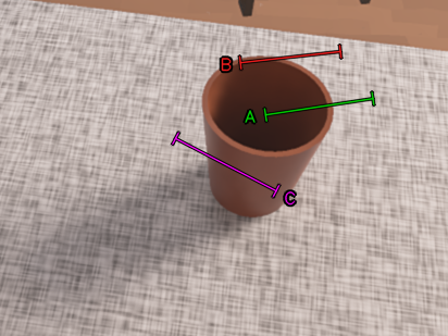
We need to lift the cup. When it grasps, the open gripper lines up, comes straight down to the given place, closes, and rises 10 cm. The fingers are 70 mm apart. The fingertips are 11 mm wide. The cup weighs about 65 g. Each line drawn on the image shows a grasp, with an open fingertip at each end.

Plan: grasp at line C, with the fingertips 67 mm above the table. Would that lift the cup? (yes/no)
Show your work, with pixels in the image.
Open fingertips: (175, 138) and (276, 190)
Way in: clear.
The fingers overlap it by 18 mm from their tips.
They meet a corner or a slope.
That's too steep for friction to hold.
Answer: no
